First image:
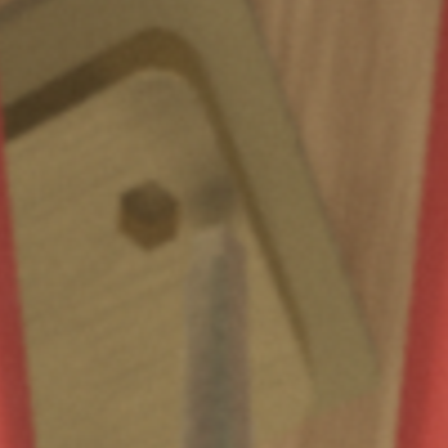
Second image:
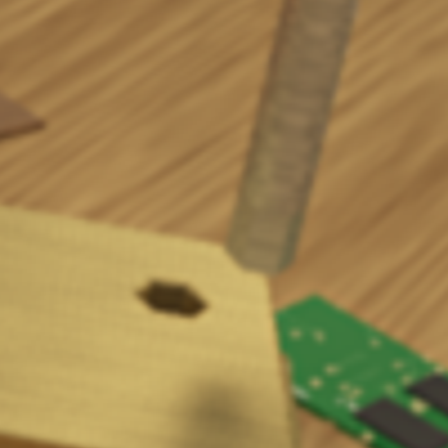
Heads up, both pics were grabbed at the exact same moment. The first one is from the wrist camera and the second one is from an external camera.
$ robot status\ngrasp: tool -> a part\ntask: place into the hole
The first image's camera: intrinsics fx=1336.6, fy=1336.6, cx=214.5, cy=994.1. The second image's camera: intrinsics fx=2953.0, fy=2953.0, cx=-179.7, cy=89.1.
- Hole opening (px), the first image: [148, 219]
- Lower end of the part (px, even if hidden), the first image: [216, 254]
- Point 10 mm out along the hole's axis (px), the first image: [147, 245]
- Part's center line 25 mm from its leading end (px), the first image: [216, 339]
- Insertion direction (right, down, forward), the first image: [-0.01, -0.77, 0.64]
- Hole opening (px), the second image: [171, 297]
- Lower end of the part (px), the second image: [257, 261]
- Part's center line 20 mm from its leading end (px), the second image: [289, 129]
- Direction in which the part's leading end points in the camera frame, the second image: [-0.13, 0.87, 0.48]
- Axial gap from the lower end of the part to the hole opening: 10.5 mm
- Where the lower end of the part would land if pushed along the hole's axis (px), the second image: [239, 329]
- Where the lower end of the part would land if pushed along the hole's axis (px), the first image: [215, 226]
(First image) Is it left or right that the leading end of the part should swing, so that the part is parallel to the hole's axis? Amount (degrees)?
1° left
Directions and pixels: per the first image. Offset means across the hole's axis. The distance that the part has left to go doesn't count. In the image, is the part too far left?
No
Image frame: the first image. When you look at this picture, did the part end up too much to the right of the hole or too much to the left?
right
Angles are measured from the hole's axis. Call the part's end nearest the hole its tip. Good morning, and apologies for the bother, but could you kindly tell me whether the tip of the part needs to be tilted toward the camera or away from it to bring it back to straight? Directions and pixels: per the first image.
Away
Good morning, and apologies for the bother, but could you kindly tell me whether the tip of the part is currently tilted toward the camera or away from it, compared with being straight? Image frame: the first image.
Toward
